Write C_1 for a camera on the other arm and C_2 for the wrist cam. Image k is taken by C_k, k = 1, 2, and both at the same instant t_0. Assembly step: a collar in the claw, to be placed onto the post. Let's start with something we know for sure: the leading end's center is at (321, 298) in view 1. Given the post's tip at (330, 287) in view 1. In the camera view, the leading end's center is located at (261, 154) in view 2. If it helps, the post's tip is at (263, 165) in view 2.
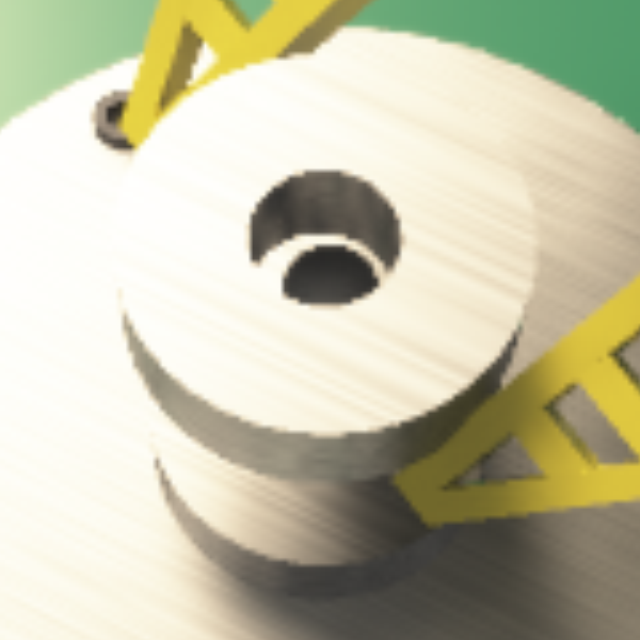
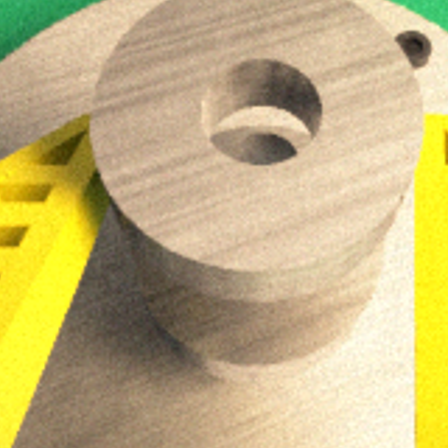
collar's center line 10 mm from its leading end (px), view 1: (324, 241)
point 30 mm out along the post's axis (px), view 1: (343, 91)
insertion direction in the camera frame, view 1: [-0.01, 0.36, 0.93]
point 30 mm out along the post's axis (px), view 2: (267, 17)
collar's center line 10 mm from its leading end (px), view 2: (262, 113)
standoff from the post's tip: 0.2 mm
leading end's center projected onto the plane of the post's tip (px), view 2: (261, 155)
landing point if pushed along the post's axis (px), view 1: (321, 299)
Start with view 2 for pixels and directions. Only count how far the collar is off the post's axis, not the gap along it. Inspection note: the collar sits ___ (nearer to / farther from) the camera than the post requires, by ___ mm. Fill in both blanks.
Farther from, 1.3 mm
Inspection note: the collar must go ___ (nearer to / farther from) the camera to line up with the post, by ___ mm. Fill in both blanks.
Nearer to, 1.3 mm
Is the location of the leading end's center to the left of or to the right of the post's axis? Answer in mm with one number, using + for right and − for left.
-0.3
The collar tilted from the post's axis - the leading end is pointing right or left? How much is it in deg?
0 deg
